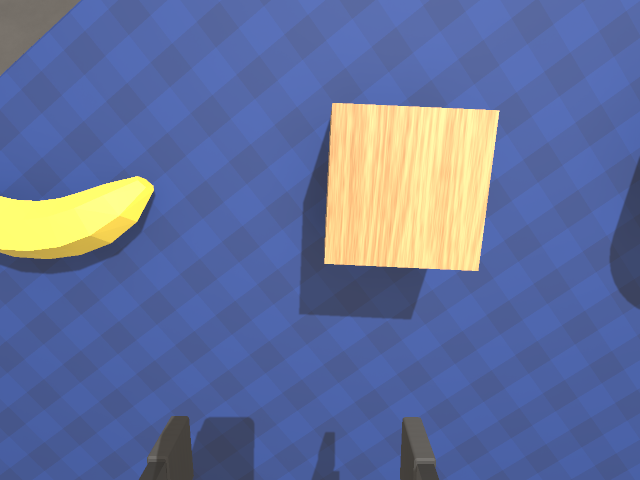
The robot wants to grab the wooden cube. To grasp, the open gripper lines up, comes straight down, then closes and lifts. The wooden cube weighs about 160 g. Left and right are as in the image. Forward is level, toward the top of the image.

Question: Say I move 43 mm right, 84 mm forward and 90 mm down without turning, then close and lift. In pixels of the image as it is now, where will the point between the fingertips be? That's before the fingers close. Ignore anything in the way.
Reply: [391, 178]

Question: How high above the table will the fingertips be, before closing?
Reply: 21 mm

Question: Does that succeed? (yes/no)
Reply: yes

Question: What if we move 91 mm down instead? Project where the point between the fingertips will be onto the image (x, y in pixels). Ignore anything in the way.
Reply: [307, 330]

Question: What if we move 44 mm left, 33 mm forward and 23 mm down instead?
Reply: [181, 326]
